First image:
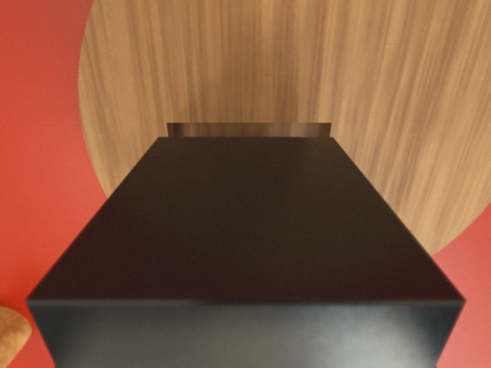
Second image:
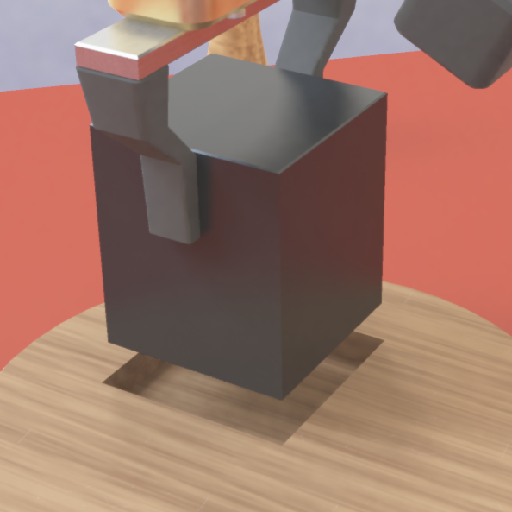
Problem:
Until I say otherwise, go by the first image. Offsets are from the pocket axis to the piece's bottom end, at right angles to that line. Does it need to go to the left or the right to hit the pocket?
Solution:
right

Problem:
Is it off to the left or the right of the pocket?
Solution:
left
